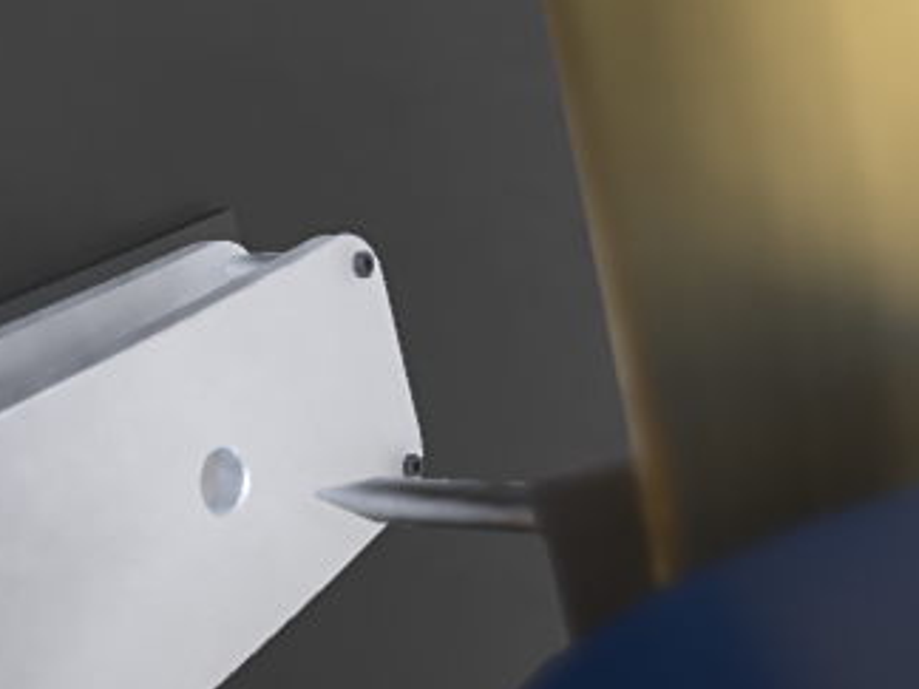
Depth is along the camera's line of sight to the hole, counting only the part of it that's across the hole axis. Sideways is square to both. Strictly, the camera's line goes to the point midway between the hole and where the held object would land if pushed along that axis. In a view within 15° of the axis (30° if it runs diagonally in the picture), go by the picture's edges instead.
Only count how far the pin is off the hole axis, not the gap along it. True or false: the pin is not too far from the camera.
True
